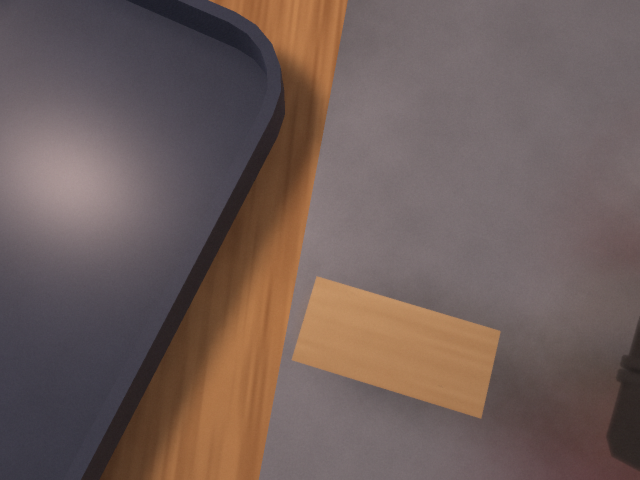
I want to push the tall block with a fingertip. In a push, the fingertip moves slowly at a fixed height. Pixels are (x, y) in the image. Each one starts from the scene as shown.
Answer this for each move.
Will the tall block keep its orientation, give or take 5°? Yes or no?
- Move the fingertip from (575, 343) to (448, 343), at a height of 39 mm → Yes
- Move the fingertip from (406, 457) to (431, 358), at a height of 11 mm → No
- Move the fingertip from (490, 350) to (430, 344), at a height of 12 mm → Yes
